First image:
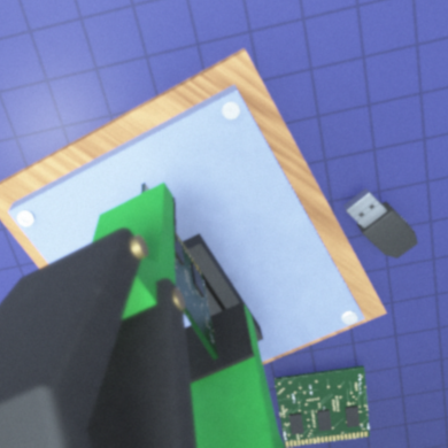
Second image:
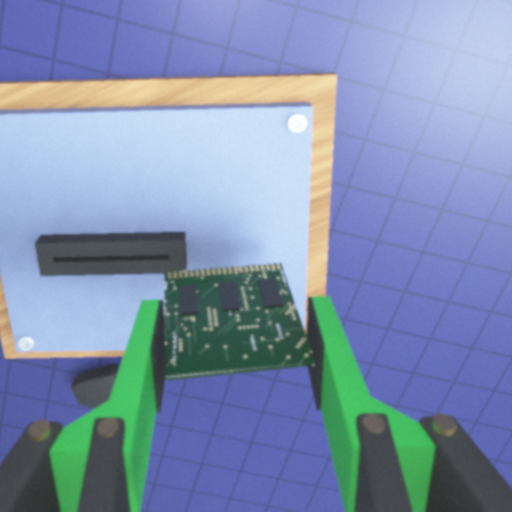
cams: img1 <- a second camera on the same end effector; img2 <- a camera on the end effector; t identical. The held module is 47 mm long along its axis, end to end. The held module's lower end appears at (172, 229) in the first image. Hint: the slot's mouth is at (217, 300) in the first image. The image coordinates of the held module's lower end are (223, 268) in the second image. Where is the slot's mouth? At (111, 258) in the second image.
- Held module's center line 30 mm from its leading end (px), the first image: (176, 271)
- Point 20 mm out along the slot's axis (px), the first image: (223, 337)
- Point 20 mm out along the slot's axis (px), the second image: (99, 289)
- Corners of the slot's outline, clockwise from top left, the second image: (52, 257), (168, 254), (169, 259), (53, 262)
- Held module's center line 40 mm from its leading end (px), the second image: (237, 351)
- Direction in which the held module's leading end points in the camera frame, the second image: [-0.10, -0.44, 0.89]
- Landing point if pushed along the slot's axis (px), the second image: (223, 261)
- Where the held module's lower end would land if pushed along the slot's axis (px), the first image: (172, 221)
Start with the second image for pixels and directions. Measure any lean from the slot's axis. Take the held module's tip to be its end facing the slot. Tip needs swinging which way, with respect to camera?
Away from the camera.
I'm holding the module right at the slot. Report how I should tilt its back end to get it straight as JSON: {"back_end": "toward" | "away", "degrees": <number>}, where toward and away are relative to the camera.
{"back_end": "toward", "degrees": 4}
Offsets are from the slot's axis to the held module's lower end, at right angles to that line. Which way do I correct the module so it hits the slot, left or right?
left
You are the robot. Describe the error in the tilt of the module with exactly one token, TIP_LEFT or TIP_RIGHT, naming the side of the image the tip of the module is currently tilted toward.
TIP_LEFT
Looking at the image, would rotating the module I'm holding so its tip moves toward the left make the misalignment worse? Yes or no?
Yes
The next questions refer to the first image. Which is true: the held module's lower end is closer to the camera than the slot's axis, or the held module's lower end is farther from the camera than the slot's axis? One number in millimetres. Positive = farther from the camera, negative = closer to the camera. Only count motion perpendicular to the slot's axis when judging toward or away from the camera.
-40
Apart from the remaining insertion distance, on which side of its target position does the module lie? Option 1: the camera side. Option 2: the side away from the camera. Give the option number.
1
